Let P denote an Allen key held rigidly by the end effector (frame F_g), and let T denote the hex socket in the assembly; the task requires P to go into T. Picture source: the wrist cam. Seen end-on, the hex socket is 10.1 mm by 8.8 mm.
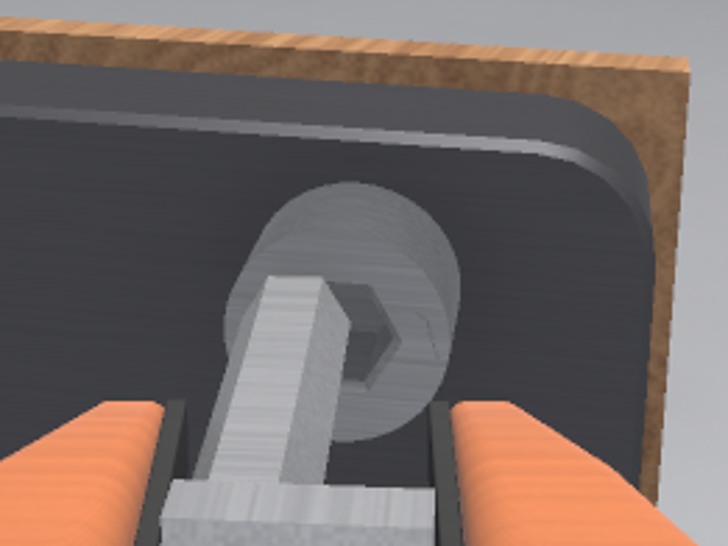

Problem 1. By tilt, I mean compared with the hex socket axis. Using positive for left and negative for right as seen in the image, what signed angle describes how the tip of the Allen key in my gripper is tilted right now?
4°

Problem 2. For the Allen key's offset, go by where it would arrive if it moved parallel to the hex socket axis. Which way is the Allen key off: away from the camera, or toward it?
toward

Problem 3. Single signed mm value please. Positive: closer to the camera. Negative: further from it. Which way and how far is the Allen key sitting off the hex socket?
1.1

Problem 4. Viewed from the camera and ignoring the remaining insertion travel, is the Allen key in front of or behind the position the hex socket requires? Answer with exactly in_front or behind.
in_front

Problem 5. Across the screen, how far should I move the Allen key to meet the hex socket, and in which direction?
3.8 mm to the right

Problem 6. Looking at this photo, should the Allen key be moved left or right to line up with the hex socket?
It should be moved right.

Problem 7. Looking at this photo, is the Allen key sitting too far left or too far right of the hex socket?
It's sitting too far left.
